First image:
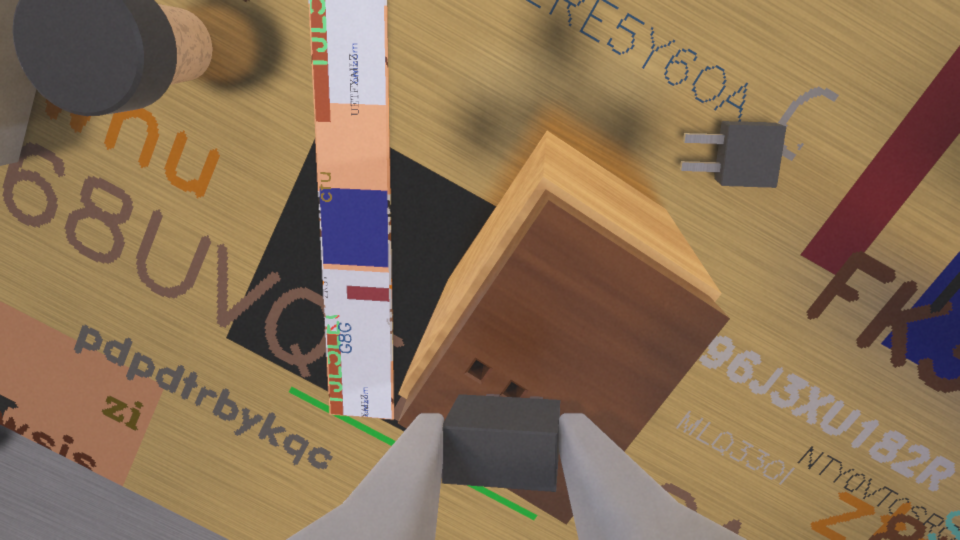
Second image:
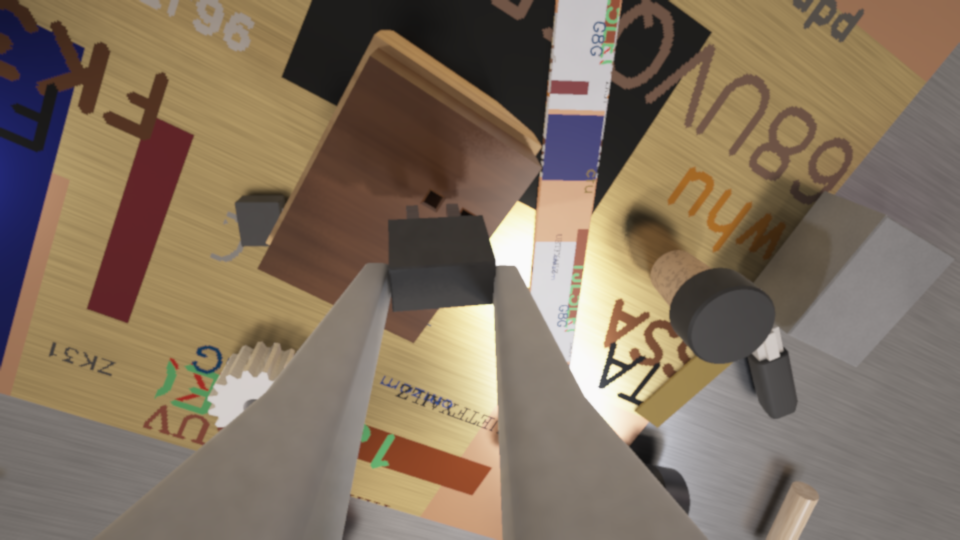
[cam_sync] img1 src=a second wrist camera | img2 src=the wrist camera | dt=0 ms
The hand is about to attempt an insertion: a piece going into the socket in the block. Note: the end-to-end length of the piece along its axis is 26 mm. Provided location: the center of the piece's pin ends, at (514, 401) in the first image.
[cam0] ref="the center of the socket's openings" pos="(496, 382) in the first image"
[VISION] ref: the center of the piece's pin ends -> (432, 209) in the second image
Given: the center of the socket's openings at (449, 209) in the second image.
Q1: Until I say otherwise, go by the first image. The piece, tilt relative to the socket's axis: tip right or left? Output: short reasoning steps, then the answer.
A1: Tip at (514, 401)
20 mm back along its center line: (502, 443)
If it were straight, that would be at (513, 458)
The difference has a component of 11.5 px left
At about 6.46 px/mm, that's 11.5 / 6.46 = 1.8 mm
Its tail end leans asin(1.8 / 20) = 5° that way, so its tip points right
So: Right
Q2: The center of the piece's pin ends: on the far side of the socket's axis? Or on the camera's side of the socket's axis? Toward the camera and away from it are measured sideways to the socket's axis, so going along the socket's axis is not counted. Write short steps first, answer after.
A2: The first image: tip at (514, 401), socket at (496, 382)
The second image: tip at (432, 209), socket at (449, 209)
Let g be the gap along the axis, d the offset away from the first image's camera, and s the offset to the right in the first image
s ≈ 3.6 mm
In the first image it looks 3.2 mm out along the axis: 0.41 g + 0.91 d - 0.03 s = 3.2
In the second image it looks -0.2 mm out along the axis: 0.38 g - 0.92 d - 0.06 s = -0.2
Solving: g = 4.2 mm, d = 1.7 mm
So: Far side
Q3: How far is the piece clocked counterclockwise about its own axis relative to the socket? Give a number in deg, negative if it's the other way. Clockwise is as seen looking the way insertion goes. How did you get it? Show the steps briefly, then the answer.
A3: Across its tip, its midline runs from (486, 400) to (543, 403)
Matched to the socket, that would run from (491, 385) to (538, 417)
So it's rolled about 33° counterclockwise
So: 33
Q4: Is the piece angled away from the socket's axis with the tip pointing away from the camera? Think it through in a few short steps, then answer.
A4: If it were straight, the piece would be seen about 26° from end-on
It's seen about 19° from end-on
Its tail end leans 26 - 19 = 7° towards the camera, so its tip points away from the camera
So: Yes
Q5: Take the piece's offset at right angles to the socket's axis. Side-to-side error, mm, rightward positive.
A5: 3.6 mm
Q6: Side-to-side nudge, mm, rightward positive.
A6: -3.6 mm
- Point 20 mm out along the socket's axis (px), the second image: (451, 252)
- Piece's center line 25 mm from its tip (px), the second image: (443, 284)
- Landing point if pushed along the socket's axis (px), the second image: (432, 201)
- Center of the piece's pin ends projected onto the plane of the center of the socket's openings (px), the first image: (514, 391)
